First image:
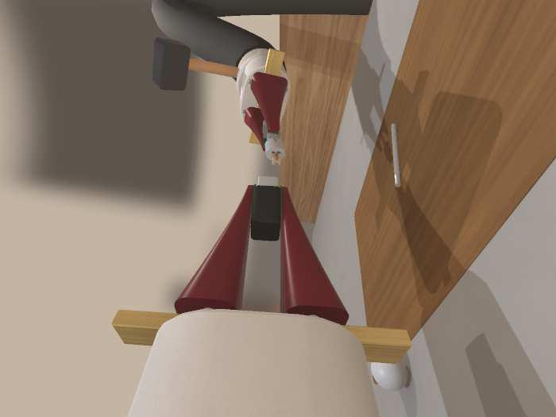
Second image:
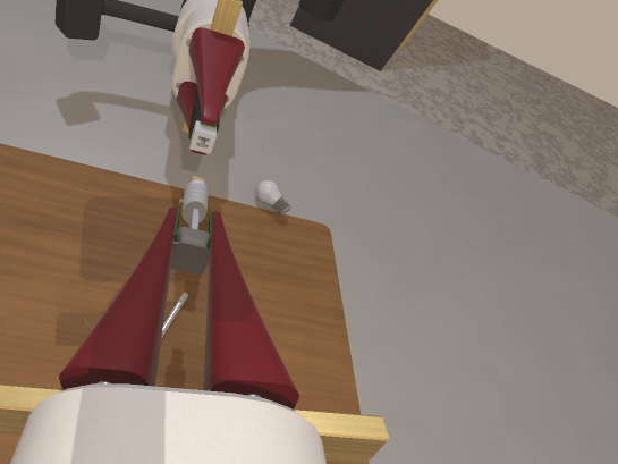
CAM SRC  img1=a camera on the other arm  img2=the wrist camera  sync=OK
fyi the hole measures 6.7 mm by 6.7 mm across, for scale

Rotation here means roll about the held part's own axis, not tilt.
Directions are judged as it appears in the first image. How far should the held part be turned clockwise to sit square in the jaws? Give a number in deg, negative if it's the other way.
11
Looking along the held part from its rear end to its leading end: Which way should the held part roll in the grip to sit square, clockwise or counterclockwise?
Counterclockwise
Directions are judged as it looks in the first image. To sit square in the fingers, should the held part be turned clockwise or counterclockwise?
Clockwise
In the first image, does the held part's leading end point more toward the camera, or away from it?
Toward
